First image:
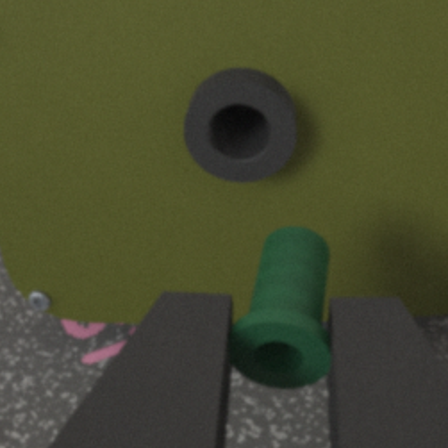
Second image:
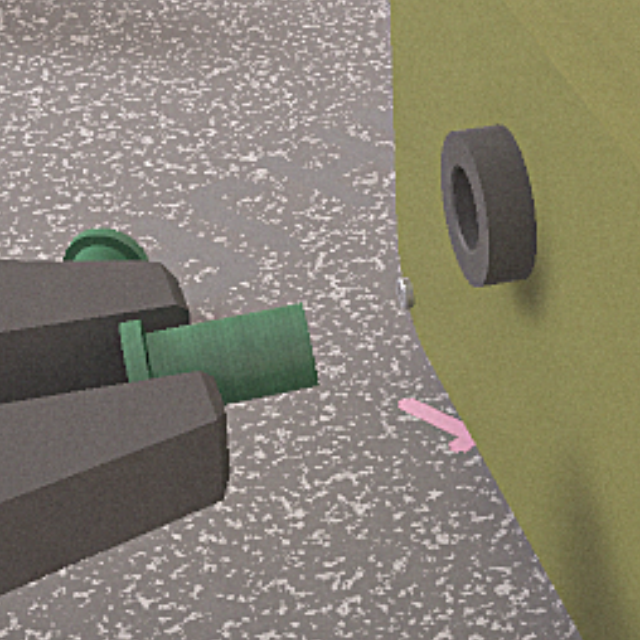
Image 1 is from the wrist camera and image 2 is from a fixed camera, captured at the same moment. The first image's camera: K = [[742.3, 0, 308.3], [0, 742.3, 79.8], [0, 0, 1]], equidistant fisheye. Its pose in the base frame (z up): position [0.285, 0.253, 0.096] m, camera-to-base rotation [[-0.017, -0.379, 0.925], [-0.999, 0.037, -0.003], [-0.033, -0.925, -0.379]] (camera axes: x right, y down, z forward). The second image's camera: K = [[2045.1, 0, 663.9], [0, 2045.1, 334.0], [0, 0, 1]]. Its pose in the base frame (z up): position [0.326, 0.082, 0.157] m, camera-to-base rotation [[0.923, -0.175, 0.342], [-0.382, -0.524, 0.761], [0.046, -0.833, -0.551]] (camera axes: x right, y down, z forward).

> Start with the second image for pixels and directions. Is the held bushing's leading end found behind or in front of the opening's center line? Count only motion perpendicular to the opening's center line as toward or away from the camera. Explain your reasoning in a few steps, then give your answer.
The second image: tip at (310, 344), opening at (464, 209)
The first image: tip at (296, 251), opening at (239, 133)
Let g be the gap along the axis, d the offset away from the second image's camera, and s the offset downward in the second image
s ≈ 11.1 mm
In the second image it looks 17.7 mm out along the axis: 0.97 g + 0.26 d - 0.01 s = 17.7
In the first image it looks 9.5 mm across the axis (right is positive): -0.71 d + 0.7 s = 9.5
Solving: g = 19.0 mm, d = -2.4 mm
Answer: in front

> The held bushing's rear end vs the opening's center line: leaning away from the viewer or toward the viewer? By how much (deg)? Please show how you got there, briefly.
If it were straight, the held bushing would be seen about 80° from end-on
It's seen about 89° from end-on
Its rear end leans 89 - 80 = 9° away from the viewer, so its tip points toward the viewer
Answer: 9° away

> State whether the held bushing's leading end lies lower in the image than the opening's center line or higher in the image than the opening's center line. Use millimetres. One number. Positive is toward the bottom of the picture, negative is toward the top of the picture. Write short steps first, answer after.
Tip at (310, 344), opening at (464, 209)
Gap along the axis ≈ 19.1 mm
Pushed straight in, it lands at (488, 312)
Its miss has a component of 105.1 px toward the bottom of the picture
Scale that way ≈ 9.44 px/mm
Offset = 105.1 / 9.44 = 11.1 mm
Answer: 11.1

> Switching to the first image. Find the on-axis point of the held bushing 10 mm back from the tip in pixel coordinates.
(287, 306)

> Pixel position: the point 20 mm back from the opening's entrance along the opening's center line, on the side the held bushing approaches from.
(229, 205)

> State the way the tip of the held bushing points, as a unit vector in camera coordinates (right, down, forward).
[0.10, -0.48, 0.87]

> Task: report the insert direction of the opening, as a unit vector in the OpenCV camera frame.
[-0.02, -0.38, 0.93]

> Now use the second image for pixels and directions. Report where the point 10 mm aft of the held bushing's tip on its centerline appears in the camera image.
(212, 364)

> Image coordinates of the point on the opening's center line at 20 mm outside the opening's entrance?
(278, 239)

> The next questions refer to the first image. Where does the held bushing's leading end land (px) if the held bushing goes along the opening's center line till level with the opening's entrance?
(296, 179)

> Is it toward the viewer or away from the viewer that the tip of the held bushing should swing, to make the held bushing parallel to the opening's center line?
away

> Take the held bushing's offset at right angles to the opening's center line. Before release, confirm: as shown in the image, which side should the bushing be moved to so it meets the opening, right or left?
Left

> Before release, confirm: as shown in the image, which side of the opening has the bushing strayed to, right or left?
Right
